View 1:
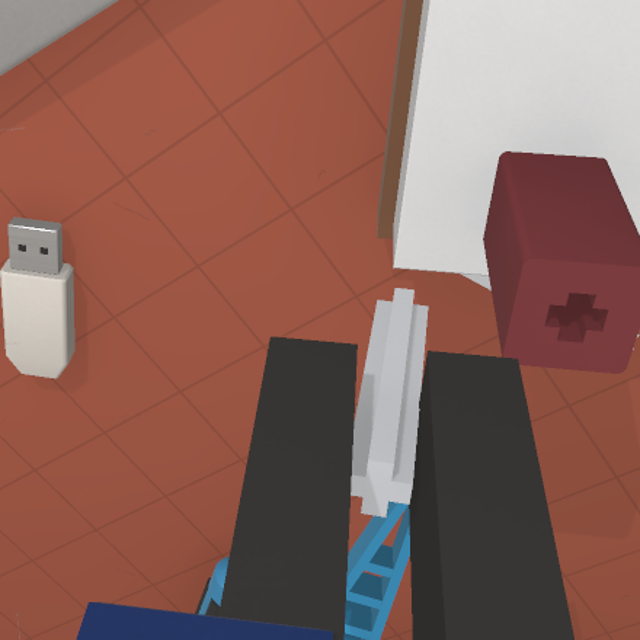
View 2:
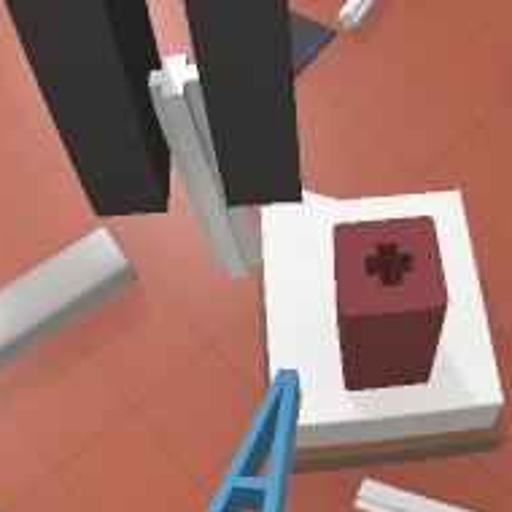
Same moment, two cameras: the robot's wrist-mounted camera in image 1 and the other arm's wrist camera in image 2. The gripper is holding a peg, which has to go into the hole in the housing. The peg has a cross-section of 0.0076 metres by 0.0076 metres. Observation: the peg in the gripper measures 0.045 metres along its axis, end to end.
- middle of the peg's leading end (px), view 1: (401,311)
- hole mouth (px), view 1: (576,318)
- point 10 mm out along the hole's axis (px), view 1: (586,355)
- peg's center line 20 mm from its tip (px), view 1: (392,378)
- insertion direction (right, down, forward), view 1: [0.14, -0.58, 0.80]
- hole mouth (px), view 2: (389,264)
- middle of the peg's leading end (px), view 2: (239,259)
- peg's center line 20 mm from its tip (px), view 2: (213,189)
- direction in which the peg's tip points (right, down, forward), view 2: [0.03, 0.64, 0.77]
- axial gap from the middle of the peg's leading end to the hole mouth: 4.3 mm
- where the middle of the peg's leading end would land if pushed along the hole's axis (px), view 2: (242,270)
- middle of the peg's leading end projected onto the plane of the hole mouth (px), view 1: (401,296)
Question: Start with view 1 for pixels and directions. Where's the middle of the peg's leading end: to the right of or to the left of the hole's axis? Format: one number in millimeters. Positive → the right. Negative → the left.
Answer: -25.1
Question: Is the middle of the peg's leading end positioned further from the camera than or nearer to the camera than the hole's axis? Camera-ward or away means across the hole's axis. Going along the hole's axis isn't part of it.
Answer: nearer
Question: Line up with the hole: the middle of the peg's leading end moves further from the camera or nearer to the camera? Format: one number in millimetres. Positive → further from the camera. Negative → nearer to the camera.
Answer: 8.9
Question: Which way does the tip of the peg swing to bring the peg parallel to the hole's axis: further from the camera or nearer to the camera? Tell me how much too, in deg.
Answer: 6 degrees nearer
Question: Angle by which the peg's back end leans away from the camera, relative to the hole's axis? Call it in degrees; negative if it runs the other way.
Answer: -6
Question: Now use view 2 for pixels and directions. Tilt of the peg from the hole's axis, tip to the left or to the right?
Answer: right
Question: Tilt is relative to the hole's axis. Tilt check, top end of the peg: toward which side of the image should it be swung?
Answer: Right
